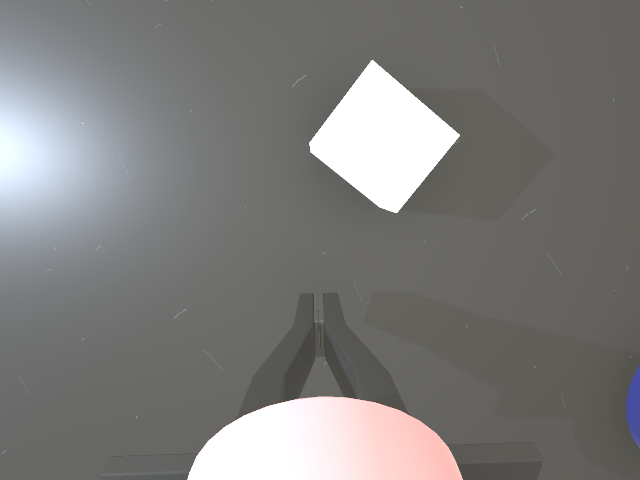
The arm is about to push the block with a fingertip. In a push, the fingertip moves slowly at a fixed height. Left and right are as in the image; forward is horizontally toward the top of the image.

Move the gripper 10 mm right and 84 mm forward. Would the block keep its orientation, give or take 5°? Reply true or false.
false

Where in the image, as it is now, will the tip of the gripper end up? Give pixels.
(339, 145)

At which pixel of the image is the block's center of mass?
(376, 144)
